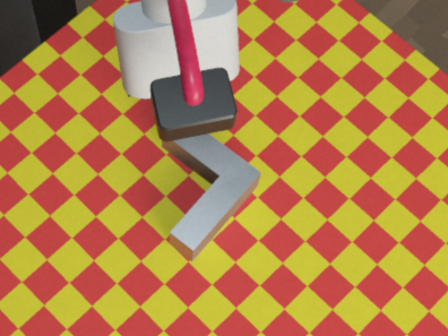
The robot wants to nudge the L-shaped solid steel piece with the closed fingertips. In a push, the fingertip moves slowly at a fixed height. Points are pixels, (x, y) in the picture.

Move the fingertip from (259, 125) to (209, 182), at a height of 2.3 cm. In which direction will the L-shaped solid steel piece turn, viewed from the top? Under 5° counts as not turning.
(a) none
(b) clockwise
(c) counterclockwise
a
